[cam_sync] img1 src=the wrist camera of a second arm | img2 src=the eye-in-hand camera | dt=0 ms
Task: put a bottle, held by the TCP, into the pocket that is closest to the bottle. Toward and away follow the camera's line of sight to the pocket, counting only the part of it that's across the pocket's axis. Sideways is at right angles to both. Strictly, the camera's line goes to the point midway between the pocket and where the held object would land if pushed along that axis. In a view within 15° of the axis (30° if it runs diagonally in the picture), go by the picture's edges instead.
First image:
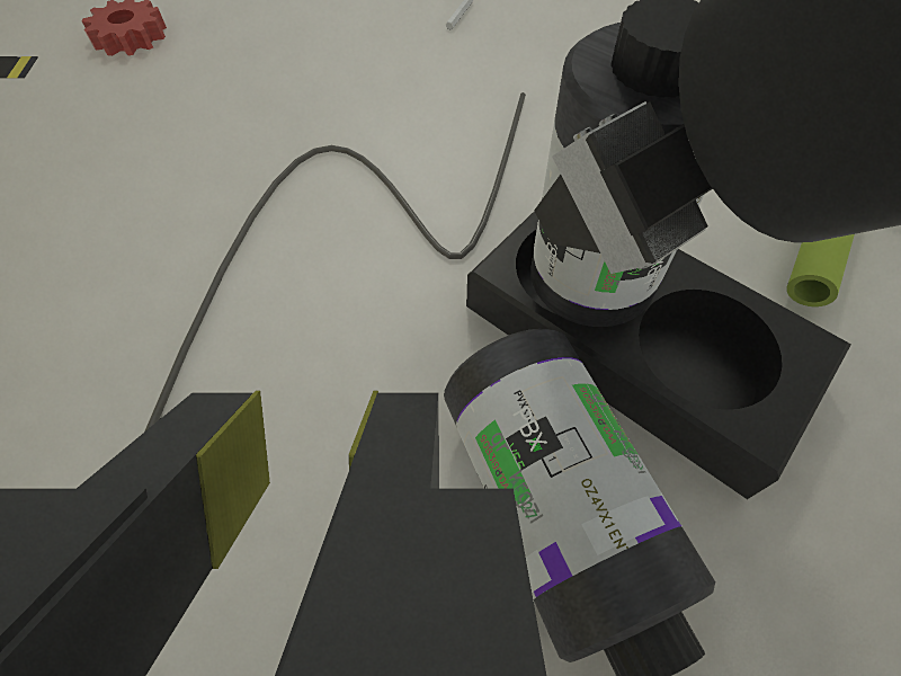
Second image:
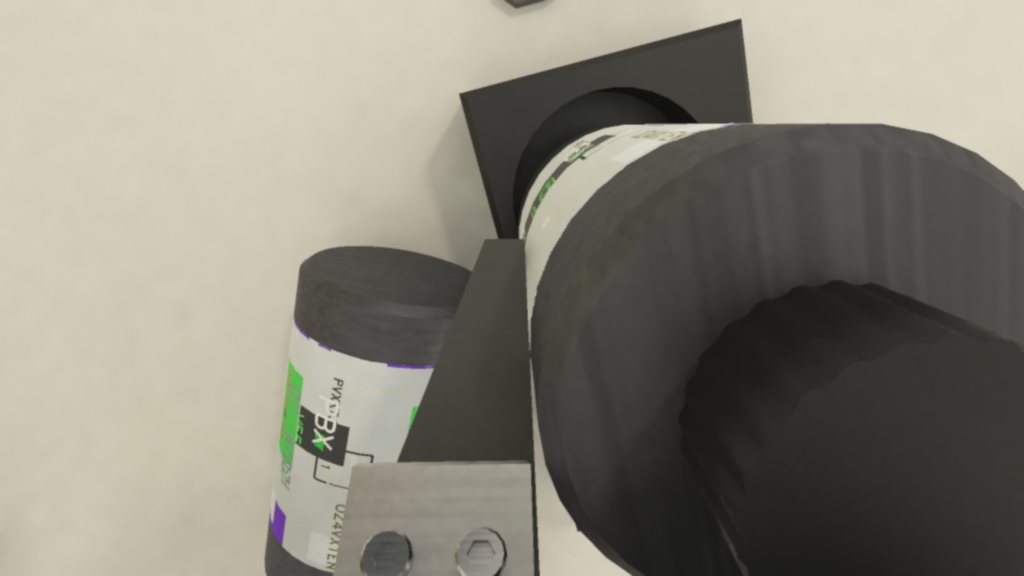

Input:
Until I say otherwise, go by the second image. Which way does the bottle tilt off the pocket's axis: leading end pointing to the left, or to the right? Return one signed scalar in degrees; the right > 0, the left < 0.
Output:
1
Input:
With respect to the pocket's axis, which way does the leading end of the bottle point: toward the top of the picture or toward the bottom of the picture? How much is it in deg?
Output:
0°
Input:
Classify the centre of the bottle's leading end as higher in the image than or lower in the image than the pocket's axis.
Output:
Lower
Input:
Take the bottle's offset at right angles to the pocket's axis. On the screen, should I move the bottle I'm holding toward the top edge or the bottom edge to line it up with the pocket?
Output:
top
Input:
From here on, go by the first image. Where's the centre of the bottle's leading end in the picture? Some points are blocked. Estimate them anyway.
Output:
(591, 277)
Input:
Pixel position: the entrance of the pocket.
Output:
(579, 267)
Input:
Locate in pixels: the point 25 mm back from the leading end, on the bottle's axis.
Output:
(605, 235)
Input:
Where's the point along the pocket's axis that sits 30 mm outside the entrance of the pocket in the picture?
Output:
(595, 214)
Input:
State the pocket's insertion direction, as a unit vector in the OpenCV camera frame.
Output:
[-0.01, 0.53, 0.85]
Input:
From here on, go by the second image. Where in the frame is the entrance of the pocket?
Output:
(616, 197)
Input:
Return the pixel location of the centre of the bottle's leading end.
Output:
(615, 226)
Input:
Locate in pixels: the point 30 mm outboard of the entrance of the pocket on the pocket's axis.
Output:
(650, 218)
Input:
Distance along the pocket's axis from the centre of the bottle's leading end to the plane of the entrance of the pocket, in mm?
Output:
1 mm
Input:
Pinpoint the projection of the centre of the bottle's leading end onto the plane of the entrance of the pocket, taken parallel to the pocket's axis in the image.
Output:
(614, 226)
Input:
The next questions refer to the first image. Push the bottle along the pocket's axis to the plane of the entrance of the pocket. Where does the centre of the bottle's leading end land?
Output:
(591, 278)
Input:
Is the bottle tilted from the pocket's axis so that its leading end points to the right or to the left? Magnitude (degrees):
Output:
1° right
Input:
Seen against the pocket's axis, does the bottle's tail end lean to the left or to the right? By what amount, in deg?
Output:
1° left
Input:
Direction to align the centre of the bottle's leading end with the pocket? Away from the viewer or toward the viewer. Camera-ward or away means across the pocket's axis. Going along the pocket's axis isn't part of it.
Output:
Away
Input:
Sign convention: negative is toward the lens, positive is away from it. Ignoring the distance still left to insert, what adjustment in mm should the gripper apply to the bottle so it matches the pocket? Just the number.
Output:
4
